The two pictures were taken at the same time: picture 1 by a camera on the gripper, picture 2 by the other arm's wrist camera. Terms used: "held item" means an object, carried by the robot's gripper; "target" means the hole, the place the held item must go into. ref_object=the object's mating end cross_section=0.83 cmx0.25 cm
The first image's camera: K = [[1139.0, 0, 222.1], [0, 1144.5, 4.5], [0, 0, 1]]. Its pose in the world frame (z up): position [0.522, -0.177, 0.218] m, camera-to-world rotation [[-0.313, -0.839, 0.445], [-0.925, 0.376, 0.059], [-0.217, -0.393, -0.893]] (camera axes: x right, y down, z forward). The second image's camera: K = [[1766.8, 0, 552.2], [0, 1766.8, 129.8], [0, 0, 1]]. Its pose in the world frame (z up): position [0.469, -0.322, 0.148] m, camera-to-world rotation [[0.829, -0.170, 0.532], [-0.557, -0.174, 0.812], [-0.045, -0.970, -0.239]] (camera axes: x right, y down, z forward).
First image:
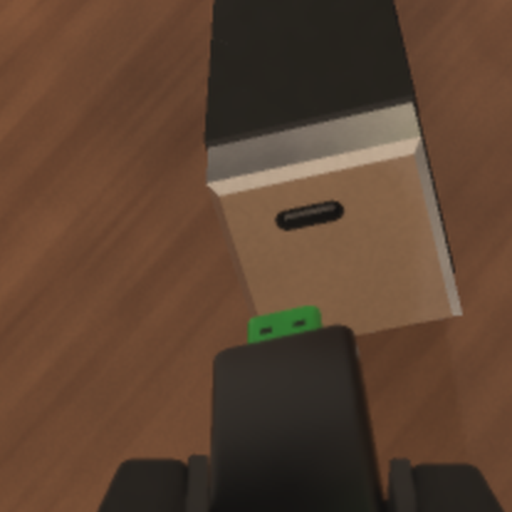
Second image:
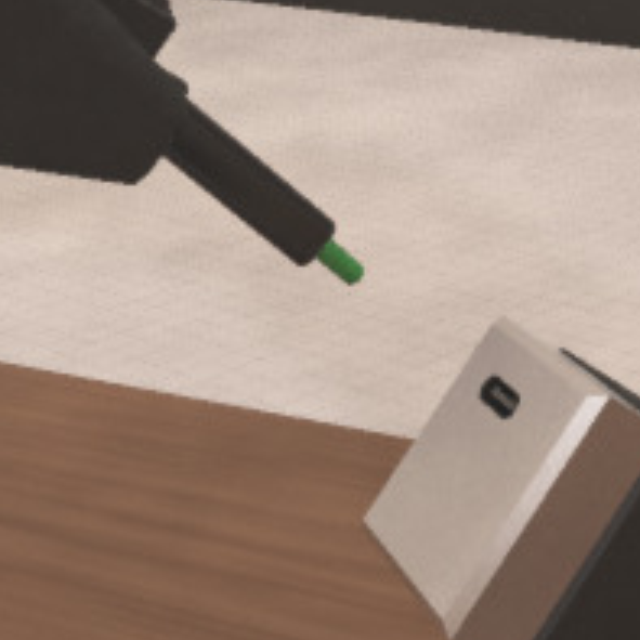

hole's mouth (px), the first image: [309, 215]
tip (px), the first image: [283, 319]
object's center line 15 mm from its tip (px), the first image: [290, 407]
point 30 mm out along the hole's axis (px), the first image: [323, 388]
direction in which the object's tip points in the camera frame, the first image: [0.01, -0.31, 0.95]
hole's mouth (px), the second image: [499, 396]
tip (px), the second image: [347, 268]
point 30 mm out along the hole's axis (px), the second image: [278, 263]
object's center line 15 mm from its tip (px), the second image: [244, 183]
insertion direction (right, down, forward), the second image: [0.73, 0.52, 0.45]
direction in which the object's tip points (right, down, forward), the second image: [0.63, 0.61, 0.48]
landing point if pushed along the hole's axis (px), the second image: [503, 364]
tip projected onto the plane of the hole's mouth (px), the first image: [279, 202]

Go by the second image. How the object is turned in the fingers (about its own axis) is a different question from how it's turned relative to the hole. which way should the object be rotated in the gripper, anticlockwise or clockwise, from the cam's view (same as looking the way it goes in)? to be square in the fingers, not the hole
clockwise

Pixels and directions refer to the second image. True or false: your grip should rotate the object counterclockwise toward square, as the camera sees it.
False

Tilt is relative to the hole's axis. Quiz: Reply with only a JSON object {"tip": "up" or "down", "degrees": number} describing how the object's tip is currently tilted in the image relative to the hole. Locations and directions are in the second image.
{"tip": "down", "degrees": 7}

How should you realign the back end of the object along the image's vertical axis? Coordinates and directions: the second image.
Tilt it down

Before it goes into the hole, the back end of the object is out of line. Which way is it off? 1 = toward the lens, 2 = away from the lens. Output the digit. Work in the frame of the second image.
1

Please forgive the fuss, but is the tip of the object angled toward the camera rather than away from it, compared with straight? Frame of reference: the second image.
No

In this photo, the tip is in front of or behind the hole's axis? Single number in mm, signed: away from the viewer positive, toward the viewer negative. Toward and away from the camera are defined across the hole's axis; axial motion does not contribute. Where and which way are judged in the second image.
3.0
